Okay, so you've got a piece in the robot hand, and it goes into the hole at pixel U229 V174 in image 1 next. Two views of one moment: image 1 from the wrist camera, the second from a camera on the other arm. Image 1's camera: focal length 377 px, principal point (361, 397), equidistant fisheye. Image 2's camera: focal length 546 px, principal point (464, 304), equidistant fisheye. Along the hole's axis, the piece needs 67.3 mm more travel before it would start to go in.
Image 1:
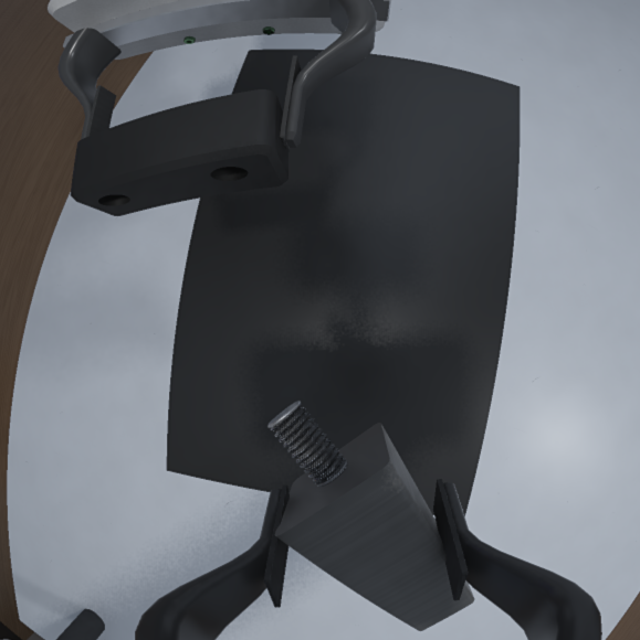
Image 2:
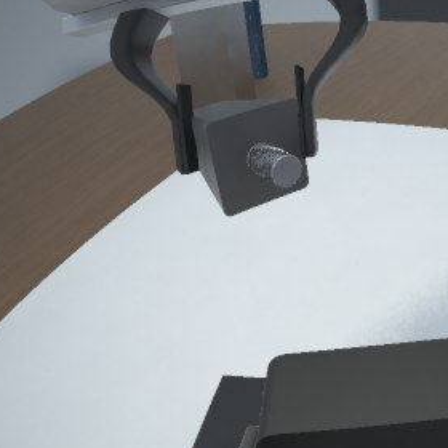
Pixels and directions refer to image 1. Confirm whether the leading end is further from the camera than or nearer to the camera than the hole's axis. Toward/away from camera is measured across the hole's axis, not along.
Nearer
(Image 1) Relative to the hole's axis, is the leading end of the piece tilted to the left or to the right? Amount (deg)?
Left, 33°
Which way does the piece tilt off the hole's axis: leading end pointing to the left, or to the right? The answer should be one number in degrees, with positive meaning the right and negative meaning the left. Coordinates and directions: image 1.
-33
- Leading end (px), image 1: (282, 412)
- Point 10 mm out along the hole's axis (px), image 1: (228, 204)
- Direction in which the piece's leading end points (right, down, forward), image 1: [-0.59, -0.79, -0.18]
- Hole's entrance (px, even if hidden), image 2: (355, 388)
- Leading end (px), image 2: (287, 171)
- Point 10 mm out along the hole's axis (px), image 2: (354, 354)
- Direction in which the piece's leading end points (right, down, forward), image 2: [0.68, 0.42, -0.59]
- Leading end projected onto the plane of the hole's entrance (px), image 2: (243, 319)
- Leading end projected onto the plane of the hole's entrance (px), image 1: (274, 136)
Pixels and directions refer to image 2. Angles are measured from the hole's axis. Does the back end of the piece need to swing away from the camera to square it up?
No
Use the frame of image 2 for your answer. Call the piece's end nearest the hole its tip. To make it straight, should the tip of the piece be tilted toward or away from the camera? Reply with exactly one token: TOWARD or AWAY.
AWAY
